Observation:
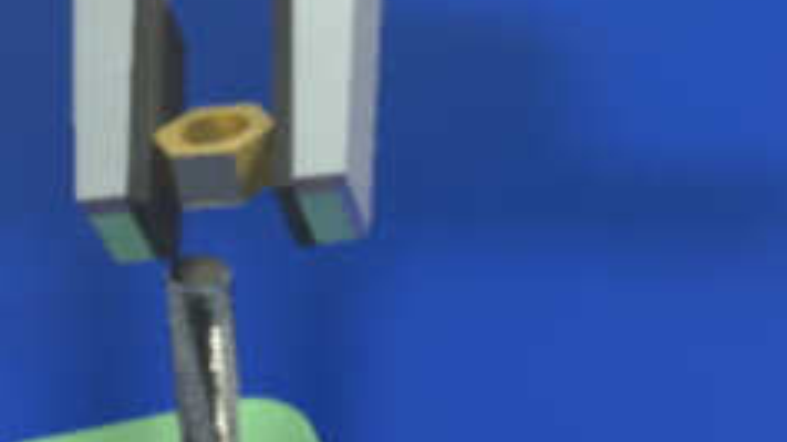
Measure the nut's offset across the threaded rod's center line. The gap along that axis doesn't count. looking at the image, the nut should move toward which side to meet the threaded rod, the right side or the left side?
the left side

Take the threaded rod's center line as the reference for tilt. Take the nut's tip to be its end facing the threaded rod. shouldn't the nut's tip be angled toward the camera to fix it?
no

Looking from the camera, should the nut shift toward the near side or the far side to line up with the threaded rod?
Near side

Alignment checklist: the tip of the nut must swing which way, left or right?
left

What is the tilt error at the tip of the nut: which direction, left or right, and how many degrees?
Right, 7°
